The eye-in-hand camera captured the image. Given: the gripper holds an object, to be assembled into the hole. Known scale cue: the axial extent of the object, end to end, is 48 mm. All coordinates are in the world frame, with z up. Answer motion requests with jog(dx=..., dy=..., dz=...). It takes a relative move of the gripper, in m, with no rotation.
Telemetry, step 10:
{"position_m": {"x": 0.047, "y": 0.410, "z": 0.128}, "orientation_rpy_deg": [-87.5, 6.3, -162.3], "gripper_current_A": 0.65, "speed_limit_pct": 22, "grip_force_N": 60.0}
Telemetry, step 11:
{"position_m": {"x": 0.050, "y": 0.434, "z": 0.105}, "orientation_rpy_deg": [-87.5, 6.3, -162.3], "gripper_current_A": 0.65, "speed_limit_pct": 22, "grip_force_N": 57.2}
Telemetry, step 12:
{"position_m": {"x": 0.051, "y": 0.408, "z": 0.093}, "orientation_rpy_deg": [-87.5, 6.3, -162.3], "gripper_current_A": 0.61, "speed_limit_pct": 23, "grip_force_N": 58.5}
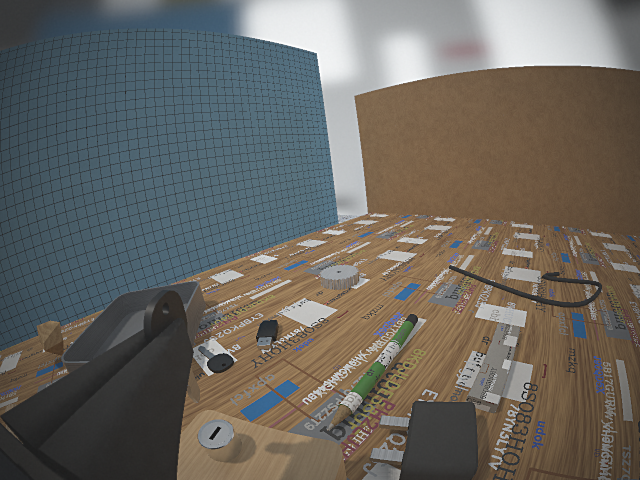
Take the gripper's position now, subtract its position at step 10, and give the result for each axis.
{"x": 0.004, "y": -0.002, "z": -0.035}
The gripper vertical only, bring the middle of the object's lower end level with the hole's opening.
jog(dx=0.000, dy=0.000, dz=-0.022)
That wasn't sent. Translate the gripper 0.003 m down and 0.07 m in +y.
jog(dx=0.000, dy=0.070, dz=-0.003)
